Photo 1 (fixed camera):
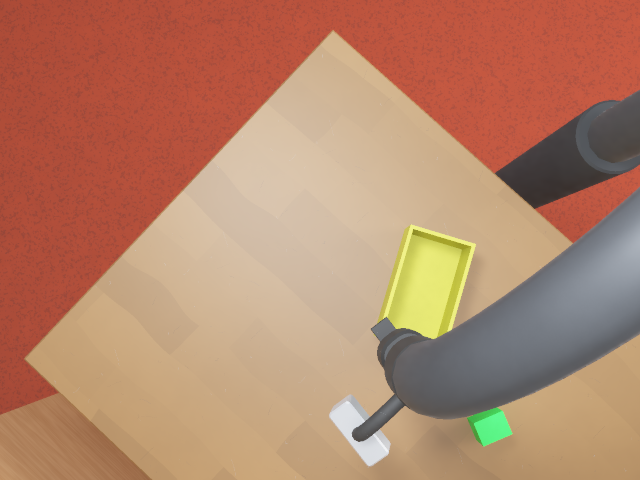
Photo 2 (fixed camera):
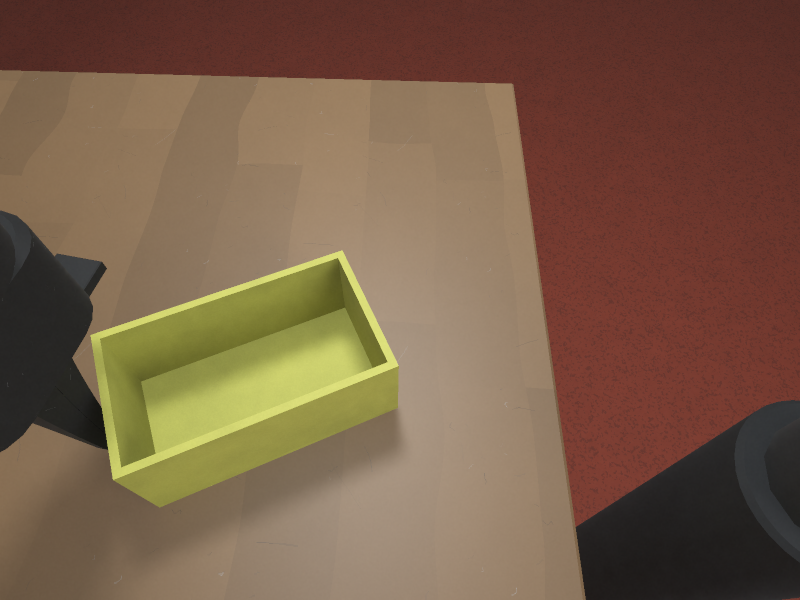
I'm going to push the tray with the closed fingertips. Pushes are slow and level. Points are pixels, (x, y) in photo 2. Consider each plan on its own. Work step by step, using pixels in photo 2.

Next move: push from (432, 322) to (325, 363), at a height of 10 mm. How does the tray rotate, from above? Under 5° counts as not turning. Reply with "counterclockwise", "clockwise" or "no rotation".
Center of mass: (256, 378)
Looking along the push, its line passes 1 mm left of the center of mass.
That leaves almost no lever to turn it.
Answer: no rotation

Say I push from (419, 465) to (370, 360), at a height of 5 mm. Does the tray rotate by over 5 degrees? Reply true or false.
Center of mass: (256, 378)
Looking along the push, its line passes 63 mm right of the center of mass.
Pushing on the right turns it counterclockwise.
Answer: true

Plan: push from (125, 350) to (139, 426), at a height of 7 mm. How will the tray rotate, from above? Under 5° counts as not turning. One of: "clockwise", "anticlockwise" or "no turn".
Center of mass: (256, 378)
Looking along the push, its line passes 66 mm right of the center of mass.
Pushing on the right turns it counterclockwise.
Answer: anticlockwise

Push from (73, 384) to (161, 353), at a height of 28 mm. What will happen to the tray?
Center of mass: (256, 378)
Looking along the push, its line passes 31 mm left of the center of mass.
Pushing on the left turns it clockwise.
Answer: It slides, and turns clockwise by about 10° (seen from above).

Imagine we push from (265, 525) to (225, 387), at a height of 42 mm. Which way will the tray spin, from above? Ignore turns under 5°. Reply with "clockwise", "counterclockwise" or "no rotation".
Center of mass: (256, 378)
Looking along the push, its line passes 14 mm left of the center of mass.
Pushing on the left turns it clockwise.
Answer: clockwise
